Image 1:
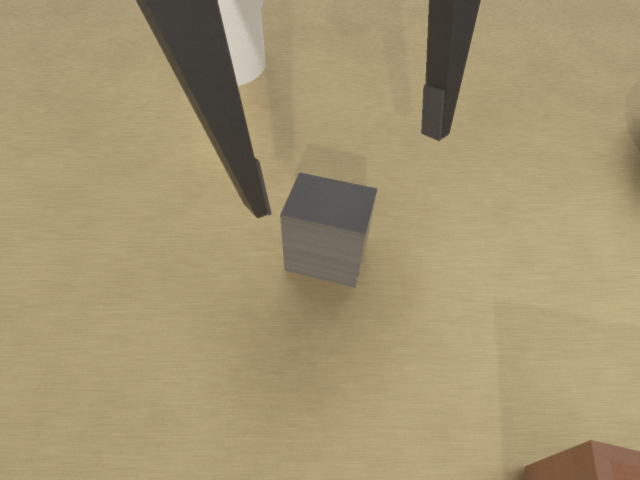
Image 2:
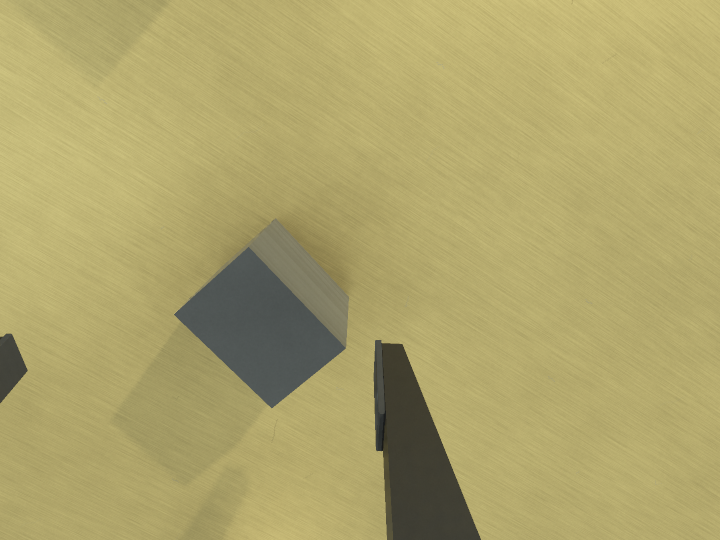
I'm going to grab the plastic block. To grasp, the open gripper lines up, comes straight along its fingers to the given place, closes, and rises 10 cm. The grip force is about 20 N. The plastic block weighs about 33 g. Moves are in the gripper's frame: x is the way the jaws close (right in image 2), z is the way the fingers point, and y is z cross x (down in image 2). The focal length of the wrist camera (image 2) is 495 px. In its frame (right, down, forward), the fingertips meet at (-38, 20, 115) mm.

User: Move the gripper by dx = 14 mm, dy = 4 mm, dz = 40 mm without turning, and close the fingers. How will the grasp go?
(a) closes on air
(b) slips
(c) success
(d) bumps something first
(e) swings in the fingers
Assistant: c

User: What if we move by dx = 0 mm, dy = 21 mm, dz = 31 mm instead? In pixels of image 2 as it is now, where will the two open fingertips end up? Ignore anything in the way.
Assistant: (102, 337) and (369, 342)

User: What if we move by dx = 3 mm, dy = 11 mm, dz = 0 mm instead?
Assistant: (46, 385) and (383, 391)

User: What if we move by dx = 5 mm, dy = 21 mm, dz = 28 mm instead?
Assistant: (113, 345) and (384, 350)

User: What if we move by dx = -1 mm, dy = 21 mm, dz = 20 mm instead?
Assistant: (81, 362) and (366, 367)

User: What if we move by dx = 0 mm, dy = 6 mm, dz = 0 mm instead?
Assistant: (29, 372) and (373, 378)

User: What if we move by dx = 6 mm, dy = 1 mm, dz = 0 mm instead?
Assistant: (47, 355) and (398, 361)
